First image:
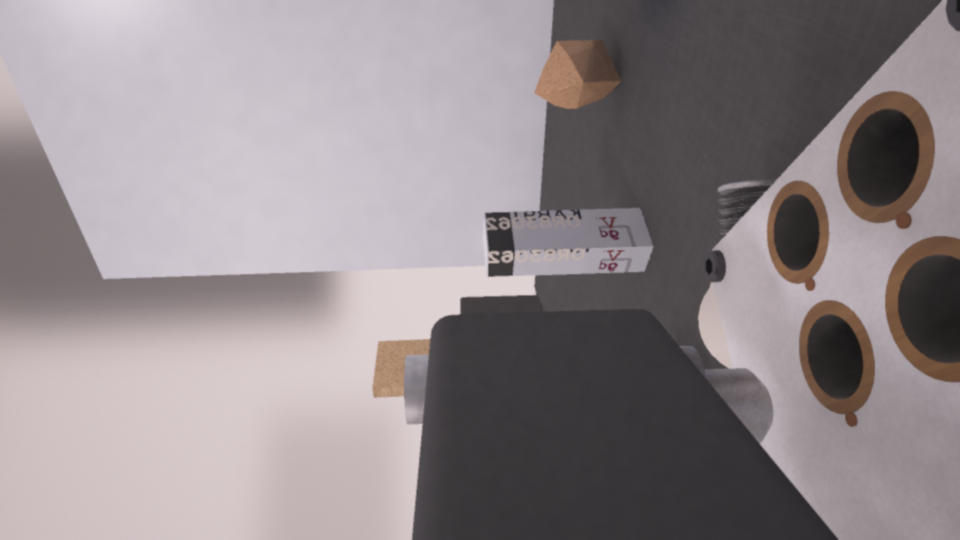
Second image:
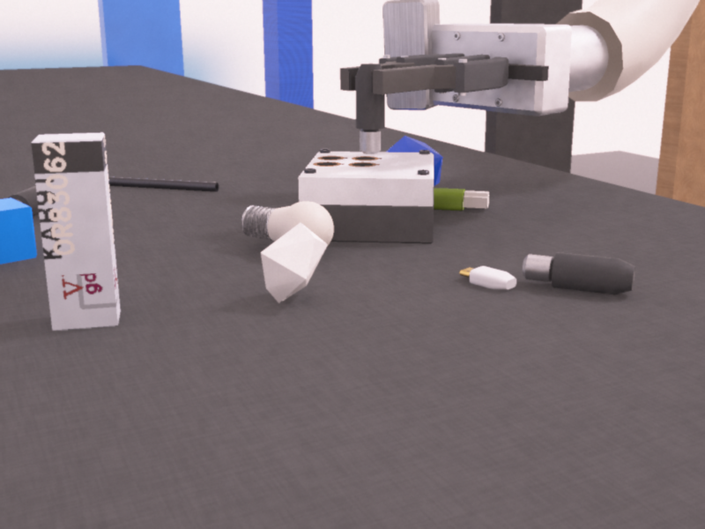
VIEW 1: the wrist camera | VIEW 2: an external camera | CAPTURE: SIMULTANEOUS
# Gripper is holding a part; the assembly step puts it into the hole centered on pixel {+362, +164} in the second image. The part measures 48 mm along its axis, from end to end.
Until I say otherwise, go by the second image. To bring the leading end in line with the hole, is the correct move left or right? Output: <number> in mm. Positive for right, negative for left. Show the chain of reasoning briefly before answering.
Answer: Leading end at (370, 153), hole at (362, 164)
Gap along the axis ≈ 8.1 mm
Pushed straight in, it lands at (370, 167)
Its miss has a component of 7.8 px right
Scale that way ≈ 1.78 px/mm
Offset = 7.8 / 1.78 = 4.4 mm
Final answer: -4.4
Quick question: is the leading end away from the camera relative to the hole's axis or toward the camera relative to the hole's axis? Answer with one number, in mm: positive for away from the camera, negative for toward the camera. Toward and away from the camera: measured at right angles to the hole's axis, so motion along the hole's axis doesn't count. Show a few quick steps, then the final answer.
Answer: The second image: leading end at (370, 153), hole at (362, 164)
The first image: leading end at (758, 405), hole at (833, 356)
Let g be the gap along the axis, d the offset away from the second image's camera, and s the offset to the right in the second image
s ≈ 4.3 mm
In the second image it looks 6.3 mm out along the axis: 0.98 g + 0.18 d = 6.3
In the first image it looks 10.8 mm out along the axis: 0.83 g - 0.53 d - 0.17 s = 10.8
Solving: g = 8.1 mm, d = -9.1 mm
Final answer: -9.1
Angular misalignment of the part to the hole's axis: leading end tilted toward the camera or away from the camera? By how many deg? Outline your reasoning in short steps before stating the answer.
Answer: If it were straight, the part would be seen about 81° from end-on
It's seen about 81° from end-on
Its rear end leans 81 - 81 = 0°
Final answer: 0°
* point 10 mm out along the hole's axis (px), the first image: (766, 359)
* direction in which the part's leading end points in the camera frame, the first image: [1.00, -0.03, 0.05]
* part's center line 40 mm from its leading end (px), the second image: (370, 79)
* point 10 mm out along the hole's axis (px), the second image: (362, 146)
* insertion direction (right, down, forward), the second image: [0.00, 0.96, 0.29]
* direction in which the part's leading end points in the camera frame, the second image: [0.00, 0.96, 0.29]
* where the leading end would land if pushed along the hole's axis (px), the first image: (809, 403)
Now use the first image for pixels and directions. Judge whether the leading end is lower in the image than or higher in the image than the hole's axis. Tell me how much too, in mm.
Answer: lower, 6.7 mm
